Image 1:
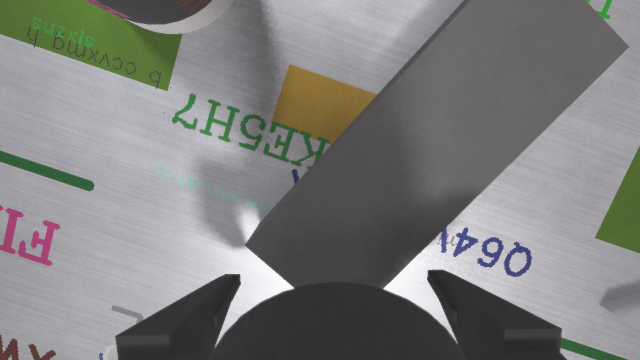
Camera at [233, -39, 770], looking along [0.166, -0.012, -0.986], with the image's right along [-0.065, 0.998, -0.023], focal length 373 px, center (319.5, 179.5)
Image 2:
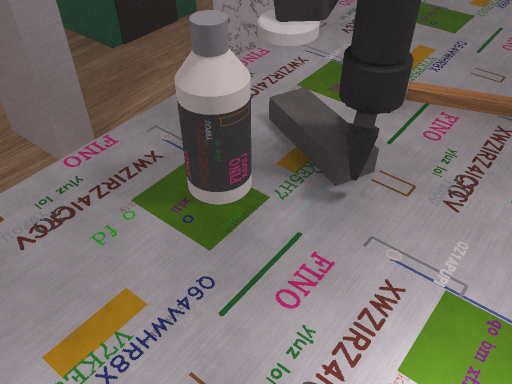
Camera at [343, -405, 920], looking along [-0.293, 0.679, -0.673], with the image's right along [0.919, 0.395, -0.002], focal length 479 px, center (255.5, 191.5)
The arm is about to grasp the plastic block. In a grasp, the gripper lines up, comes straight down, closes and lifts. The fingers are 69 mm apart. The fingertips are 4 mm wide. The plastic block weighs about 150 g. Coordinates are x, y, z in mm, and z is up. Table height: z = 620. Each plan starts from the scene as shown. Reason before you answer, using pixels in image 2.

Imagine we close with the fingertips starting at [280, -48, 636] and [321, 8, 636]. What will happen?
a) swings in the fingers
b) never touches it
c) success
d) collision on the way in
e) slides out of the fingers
Open fingertips: [344, 163] and [399, 141]
Their height above the table: 16 mm
Way in: a finger hits the plastic block at [344, 152].
Answer: d

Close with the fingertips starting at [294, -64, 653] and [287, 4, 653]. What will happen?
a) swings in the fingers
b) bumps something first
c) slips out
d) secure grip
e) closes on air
Open fingertips: [356, 162] and [367, 121]
Their height above the table: 33 mm
Way in: clear.
Between the pads: nothing. They close 5 mm short of it.
Answer: e
